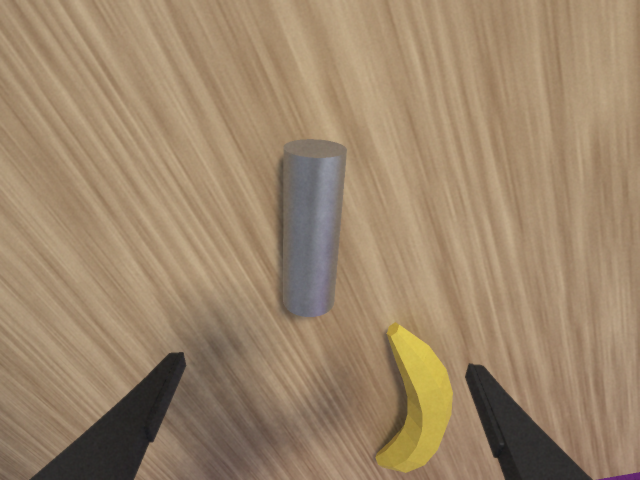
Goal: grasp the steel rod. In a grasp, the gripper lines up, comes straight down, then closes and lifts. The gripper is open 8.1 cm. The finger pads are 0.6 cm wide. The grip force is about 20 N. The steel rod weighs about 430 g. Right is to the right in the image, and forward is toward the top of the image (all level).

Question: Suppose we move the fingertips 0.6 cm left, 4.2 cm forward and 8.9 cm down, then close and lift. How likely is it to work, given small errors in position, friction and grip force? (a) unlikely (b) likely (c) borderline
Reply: a
